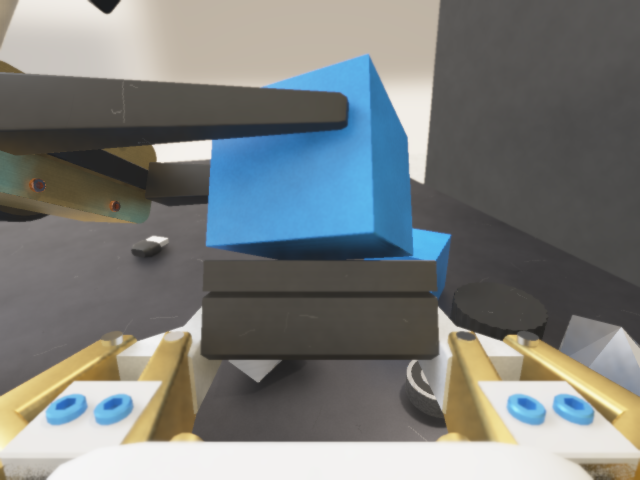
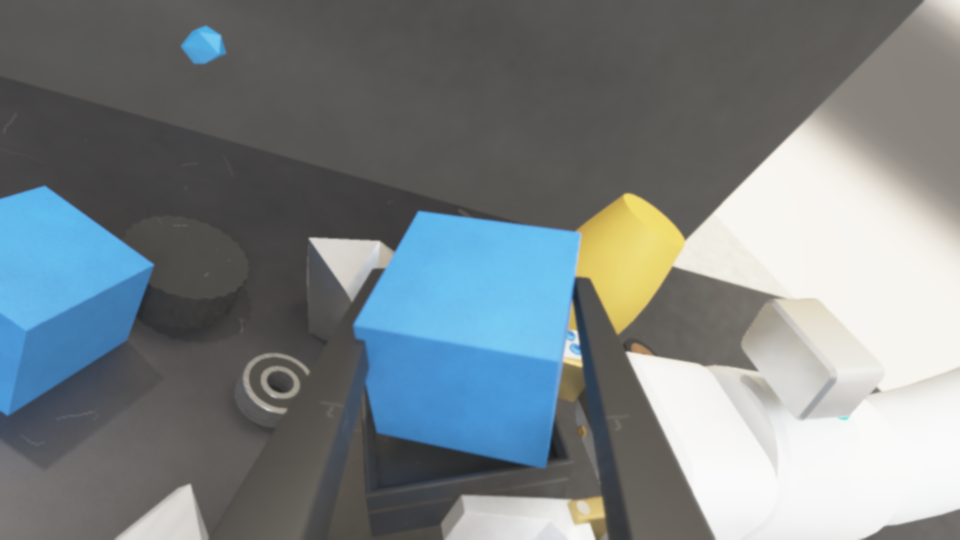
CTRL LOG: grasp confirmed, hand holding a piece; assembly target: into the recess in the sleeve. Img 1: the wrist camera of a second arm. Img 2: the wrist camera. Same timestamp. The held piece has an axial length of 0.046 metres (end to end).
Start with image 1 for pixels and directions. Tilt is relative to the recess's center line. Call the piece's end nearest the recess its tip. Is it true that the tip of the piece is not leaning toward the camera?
No
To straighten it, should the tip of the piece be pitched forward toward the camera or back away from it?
The tip should be pitched back away from the camera.
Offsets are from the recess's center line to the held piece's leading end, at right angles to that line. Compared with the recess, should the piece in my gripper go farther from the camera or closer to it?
It should go farther from the camera.
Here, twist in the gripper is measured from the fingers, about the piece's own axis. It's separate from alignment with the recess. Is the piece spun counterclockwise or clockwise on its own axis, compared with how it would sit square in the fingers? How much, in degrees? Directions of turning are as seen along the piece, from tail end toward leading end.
Clockwise, 12°
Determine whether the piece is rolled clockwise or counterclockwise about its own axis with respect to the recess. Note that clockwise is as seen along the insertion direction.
Clockwise
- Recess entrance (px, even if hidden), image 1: [319, 264]
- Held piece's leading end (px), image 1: [320, 252]
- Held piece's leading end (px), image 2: [479, 382]
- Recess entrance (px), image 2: [455, 393]
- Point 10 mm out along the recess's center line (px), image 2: [456, 373]
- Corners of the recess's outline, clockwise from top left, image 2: [367, 343], [515, 326], [559, 453], [377, 483]
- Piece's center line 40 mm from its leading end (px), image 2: [477, 290]
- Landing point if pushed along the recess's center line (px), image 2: [478, 389]
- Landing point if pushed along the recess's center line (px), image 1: [320, 263]
